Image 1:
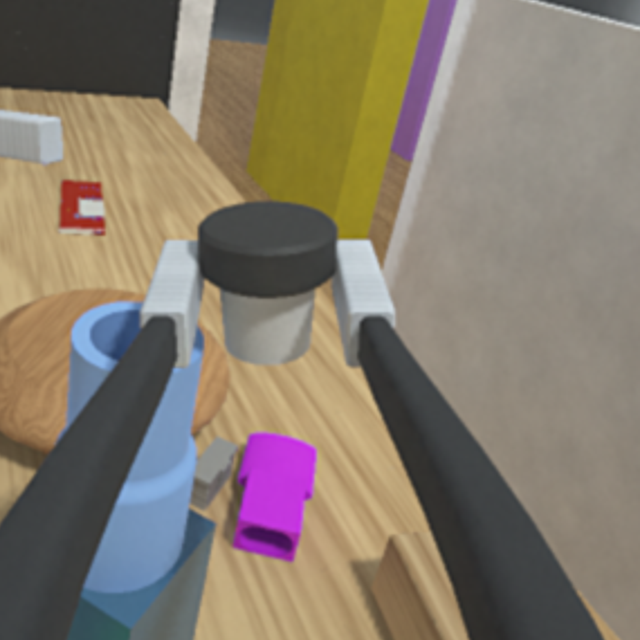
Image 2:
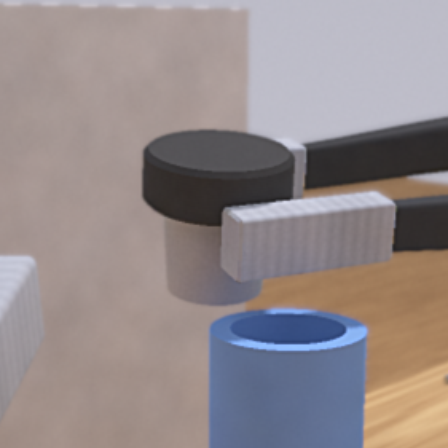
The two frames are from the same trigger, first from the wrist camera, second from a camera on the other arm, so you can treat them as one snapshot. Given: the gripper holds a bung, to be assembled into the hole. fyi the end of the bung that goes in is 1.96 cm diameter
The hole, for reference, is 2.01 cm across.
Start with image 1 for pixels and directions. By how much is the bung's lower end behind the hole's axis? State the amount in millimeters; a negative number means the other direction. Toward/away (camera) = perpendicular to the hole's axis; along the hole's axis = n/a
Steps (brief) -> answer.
Image 1: bottom at (267, 342), hole at (139, 335)
Image 2: bottom at (214, 286), hole at (288, 328)
Let g be the gap along the axis, d the offset away from image 1's camera, and s the offset to the right in image 1
s ≈ 26.5 mm
In image 1 it looks 1.0 mm out along the axis: 0.83 g + 0.55 d - 0.06 s = 1.0
In image 2 it looks -14.1 mm across the axis (right is positive): -0.89 d - 0.46 s = -14.1
Solving: g = 1.7 mm, d = 2.1 mm
Answer: 2.1
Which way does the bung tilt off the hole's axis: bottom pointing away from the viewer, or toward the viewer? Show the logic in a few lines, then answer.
If it were straight, the bung would be seen about 57° from end-on
It's seen about 59° from end-on
Its back end leans 59 - 57 = 2° away from the viewer, so its bottom points toward the viewer
Answer: toward
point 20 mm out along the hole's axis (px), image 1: (149, 249)
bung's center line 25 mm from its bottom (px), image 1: (267, 231)
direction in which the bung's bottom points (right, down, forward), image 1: [0.00, 0.92, 0.40]
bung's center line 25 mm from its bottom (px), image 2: (219, 159)
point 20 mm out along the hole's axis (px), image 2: (290, 213)
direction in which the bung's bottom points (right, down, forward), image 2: [-0.08, 0.92, 0.39]
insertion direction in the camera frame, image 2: [-0.03, 0.97, 0.23]
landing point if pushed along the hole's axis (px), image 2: (214, 295)
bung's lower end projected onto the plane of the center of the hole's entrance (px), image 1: (266, 348)
